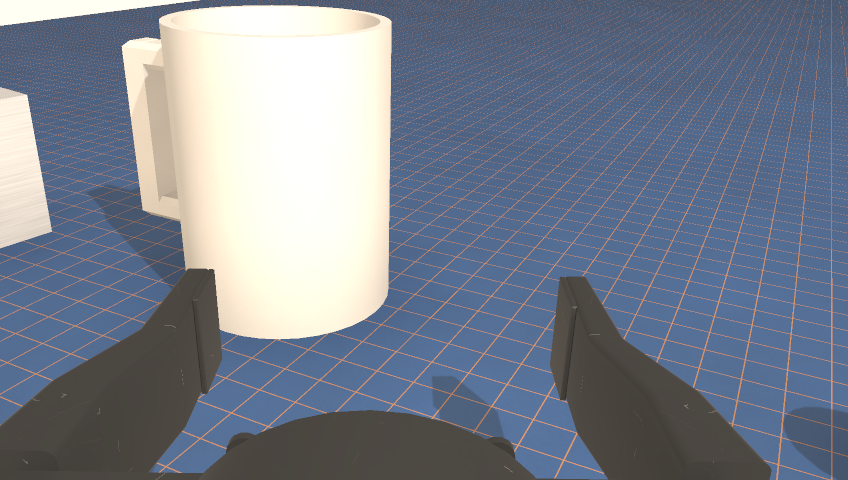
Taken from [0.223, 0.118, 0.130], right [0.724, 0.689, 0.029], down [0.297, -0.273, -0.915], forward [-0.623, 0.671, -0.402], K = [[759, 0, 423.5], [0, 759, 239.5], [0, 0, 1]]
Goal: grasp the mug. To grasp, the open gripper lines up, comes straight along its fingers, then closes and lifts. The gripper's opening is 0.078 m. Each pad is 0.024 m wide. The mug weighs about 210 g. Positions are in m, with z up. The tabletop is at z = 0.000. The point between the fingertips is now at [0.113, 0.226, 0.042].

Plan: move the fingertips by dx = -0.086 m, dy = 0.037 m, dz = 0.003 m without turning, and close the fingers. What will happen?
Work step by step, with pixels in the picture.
Open fingertips: [170, 177] and [404, 183]
Their height above the table: 0.045 m
Way in: clear.
The fingers overlap it by 0.028 m from their tips.
Width at the pads: 0.068 m
Once gripped, the pads press on it about 20° from head-on.
Weight: about 210 g
Center of mass: [270, 176]
The pads can hold that.
Answer: It's held firmly, and lifts cleanly.

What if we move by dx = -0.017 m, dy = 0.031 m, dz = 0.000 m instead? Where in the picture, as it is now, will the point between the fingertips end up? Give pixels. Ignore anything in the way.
[425, 257]

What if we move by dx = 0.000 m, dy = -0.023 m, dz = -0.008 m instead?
[311, 385]

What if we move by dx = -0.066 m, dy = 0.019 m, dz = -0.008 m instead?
[283, 244]

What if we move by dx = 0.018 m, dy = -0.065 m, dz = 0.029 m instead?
[152, 340]

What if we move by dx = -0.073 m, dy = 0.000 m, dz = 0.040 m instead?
[202, 93]

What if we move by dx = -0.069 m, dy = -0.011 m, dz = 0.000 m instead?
[185, 242]

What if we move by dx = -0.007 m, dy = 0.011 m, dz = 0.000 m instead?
[401, 293]

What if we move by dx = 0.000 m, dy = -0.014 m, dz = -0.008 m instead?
[341, 370]
